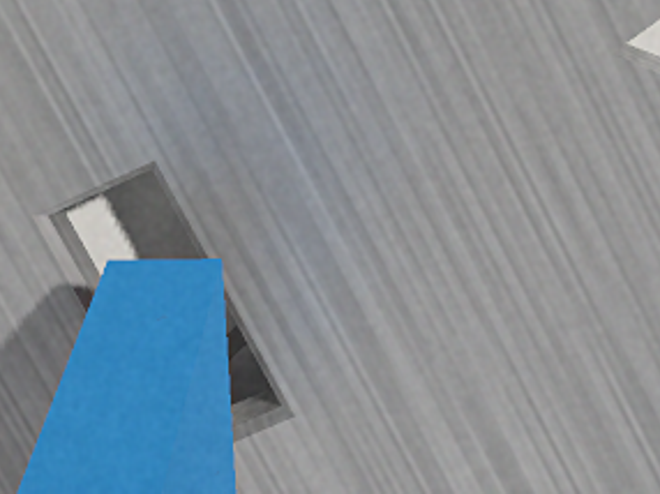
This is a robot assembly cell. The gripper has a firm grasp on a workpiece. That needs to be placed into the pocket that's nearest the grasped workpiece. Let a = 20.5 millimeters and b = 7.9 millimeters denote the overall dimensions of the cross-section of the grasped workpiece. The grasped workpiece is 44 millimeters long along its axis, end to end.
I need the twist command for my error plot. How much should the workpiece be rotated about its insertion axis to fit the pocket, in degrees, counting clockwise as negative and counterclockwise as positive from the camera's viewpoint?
24°
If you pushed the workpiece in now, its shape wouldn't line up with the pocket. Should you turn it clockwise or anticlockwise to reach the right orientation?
Turn it anticlockwise.
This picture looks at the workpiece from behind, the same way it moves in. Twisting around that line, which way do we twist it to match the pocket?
Counterclockwise.
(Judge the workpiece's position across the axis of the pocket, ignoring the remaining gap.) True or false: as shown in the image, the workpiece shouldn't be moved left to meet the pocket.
False
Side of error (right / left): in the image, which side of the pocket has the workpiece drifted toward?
Right
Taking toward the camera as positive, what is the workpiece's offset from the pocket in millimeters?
-0.7 mm
